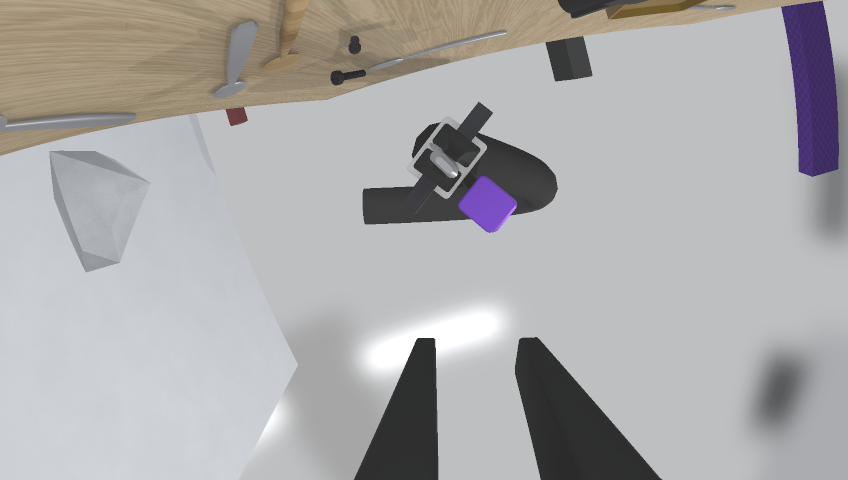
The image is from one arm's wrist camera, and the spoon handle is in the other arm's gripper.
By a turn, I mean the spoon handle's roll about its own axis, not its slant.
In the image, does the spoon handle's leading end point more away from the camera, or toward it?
Toward
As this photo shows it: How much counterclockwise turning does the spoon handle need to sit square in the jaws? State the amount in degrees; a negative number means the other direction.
6.1
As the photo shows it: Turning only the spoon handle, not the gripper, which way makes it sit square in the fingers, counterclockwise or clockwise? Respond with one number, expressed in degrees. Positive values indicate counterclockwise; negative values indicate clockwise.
6.1
